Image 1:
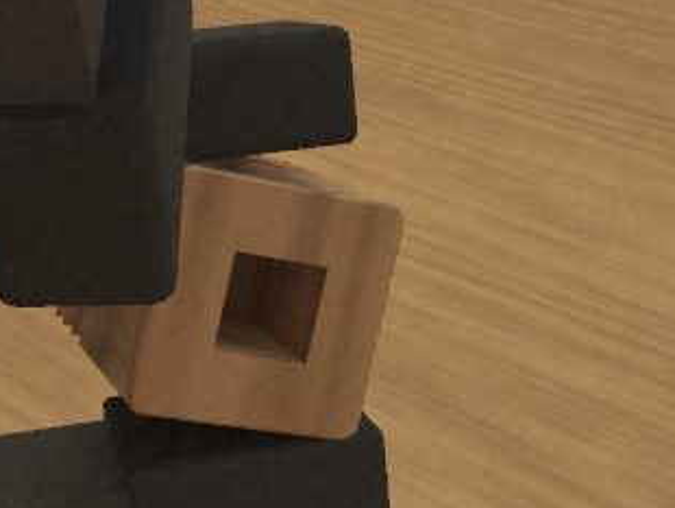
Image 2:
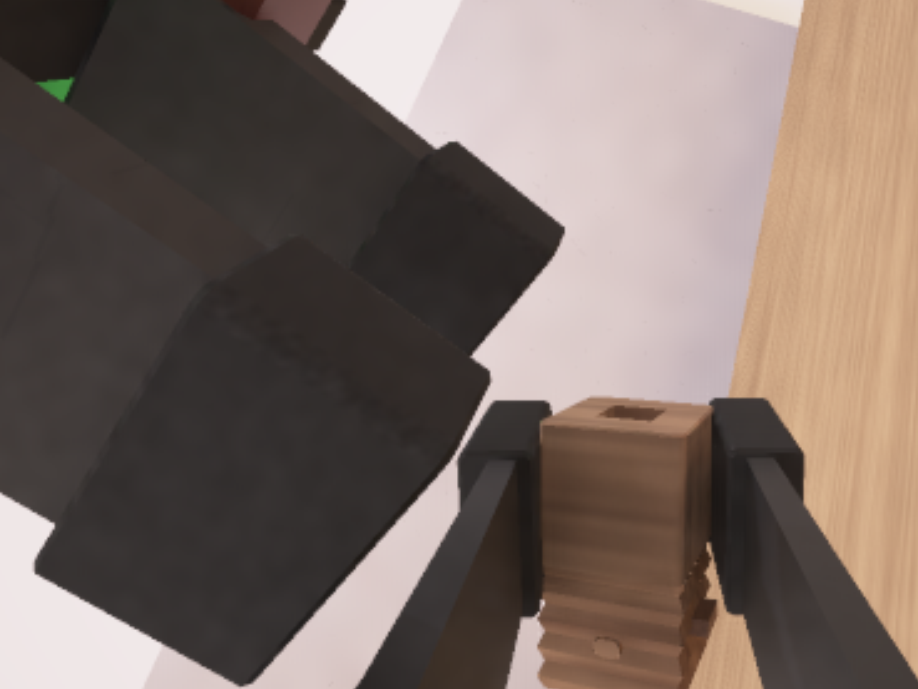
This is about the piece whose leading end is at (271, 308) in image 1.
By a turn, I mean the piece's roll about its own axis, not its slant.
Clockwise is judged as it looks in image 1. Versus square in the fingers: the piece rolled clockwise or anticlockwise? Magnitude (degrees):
19° clockwise
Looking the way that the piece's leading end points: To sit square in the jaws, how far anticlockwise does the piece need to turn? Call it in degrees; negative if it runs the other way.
-19
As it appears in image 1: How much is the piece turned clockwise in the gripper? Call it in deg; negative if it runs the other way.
19
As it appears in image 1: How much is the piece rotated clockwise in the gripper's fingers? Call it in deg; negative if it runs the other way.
19
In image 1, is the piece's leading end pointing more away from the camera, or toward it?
Toward
